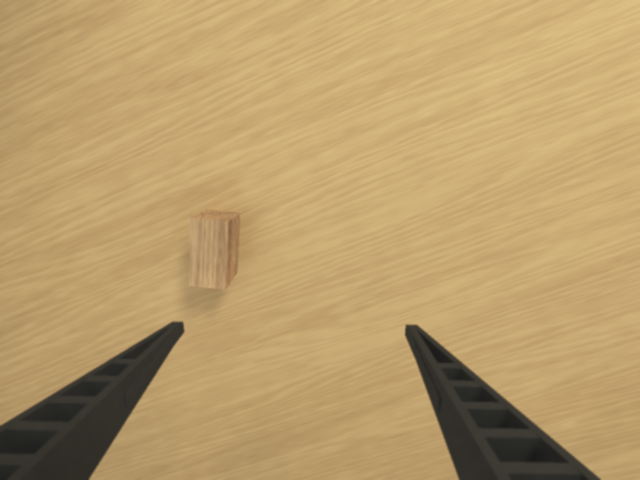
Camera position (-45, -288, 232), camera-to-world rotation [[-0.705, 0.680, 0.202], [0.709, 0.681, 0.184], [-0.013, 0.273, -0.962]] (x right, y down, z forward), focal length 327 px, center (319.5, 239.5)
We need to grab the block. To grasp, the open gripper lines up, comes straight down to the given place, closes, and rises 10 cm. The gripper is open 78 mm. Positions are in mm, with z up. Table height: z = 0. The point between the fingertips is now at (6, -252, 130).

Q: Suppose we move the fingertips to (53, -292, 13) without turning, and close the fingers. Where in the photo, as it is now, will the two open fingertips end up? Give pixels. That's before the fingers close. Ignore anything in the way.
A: (167, 245) and (277, 246)

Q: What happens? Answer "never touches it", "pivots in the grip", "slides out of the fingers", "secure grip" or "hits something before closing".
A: secure grip

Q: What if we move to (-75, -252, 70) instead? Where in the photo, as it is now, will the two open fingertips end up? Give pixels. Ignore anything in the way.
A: (340, 155) and (503, 156)

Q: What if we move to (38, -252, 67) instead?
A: (195, 302) and (334, 303)
